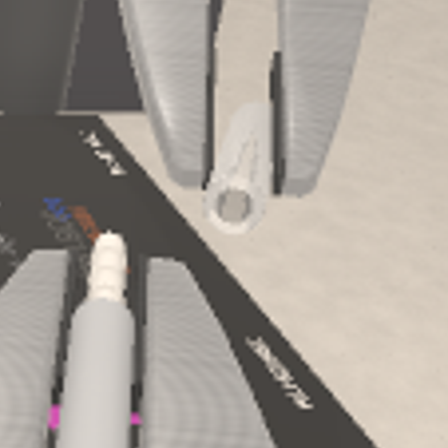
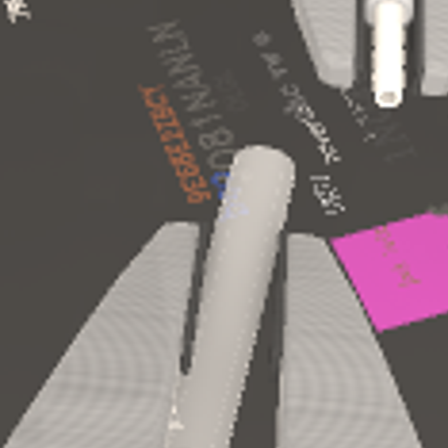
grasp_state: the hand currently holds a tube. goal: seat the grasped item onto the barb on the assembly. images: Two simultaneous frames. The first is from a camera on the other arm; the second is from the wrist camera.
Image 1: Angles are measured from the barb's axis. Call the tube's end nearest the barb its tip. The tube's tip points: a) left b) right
a
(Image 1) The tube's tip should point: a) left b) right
b
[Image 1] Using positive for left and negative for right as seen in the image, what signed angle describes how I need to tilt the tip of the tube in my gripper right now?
-6.6°
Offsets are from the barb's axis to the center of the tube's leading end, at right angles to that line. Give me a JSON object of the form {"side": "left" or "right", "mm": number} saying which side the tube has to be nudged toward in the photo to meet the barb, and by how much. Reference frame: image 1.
{"side": "left", "mm": 16.7}
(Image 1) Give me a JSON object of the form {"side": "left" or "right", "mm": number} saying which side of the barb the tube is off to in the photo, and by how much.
{"side": "right", "mm": 16.7}
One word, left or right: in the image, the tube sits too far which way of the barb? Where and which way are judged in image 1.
right
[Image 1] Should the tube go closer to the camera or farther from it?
Closer
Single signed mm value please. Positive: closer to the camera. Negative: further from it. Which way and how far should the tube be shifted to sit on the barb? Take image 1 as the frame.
2.1
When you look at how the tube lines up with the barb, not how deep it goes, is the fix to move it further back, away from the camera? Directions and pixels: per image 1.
No
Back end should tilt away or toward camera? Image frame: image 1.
toward
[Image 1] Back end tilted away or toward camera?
away
